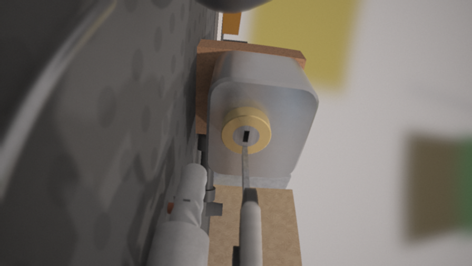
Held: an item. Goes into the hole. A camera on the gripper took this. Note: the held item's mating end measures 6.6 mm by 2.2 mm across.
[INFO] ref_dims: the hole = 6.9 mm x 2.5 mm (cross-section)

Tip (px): x=244, y=147
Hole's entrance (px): x=246, y=136
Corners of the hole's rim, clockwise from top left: x=244, y=130, x=249, y=130, x=247, y=142, x=242, y=141
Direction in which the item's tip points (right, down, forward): [0.01, -0.52, 0.86]
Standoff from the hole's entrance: 3.3 mm
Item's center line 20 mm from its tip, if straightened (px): x=245, y=180
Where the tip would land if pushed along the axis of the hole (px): x=244, y=142
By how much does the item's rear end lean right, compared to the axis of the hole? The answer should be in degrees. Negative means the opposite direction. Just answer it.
1
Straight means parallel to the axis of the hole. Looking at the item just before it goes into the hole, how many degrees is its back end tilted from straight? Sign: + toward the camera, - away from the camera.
+7°
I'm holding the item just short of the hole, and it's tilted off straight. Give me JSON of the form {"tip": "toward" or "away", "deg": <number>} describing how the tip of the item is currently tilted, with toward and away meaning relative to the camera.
{"tip": "away", "deg": 7}
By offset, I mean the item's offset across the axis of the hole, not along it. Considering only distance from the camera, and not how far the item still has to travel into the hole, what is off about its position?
It is too far from the camera
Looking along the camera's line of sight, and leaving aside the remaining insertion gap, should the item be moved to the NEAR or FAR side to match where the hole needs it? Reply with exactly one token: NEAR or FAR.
NEAR
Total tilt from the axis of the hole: 7°
